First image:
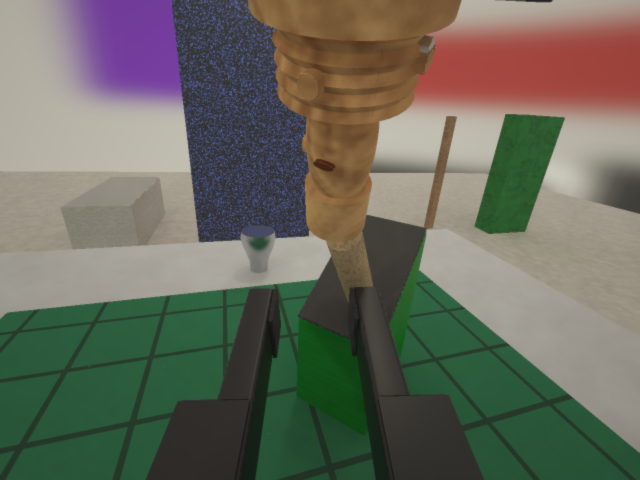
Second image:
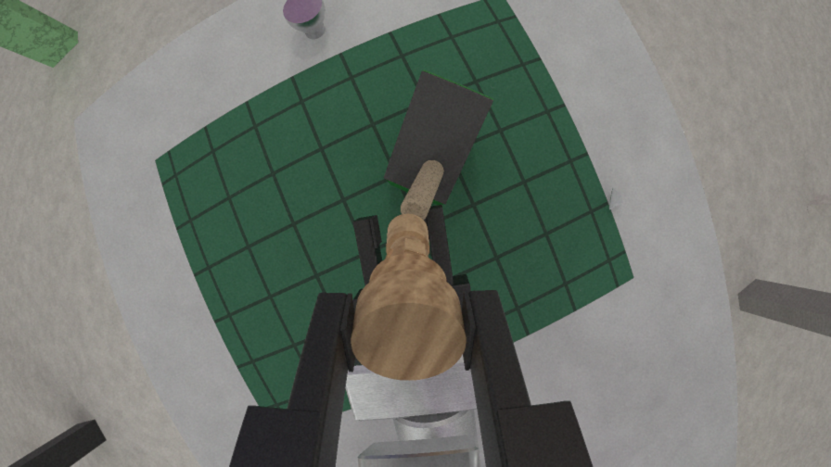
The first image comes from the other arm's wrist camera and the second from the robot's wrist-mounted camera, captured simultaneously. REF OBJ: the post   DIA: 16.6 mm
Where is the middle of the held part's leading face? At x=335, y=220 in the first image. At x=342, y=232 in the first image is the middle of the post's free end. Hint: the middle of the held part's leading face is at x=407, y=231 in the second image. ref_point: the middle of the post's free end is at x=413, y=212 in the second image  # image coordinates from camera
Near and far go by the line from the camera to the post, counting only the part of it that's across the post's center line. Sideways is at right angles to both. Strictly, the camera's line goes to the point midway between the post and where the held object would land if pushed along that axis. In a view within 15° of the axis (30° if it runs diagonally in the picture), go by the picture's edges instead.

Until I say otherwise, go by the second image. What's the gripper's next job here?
Tilt the held part's back end 11.8 degrees left and 7.9 degrees farther from the camera, pivoting on its leading end. Move the held part 2 mm left and 4 mm closer to the camera. Then slide it straight on.

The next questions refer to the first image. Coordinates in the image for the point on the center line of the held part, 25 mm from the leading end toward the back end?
x=339, y=167

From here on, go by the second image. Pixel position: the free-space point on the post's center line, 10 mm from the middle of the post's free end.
x=409, y=220

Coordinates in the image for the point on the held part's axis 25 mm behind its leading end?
x=407, y=255

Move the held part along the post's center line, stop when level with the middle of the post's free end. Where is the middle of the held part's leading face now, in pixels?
x=413, y=219

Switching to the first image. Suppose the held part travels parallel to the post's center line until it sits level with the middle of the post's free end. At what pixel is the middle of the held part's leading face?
x=341, y=241
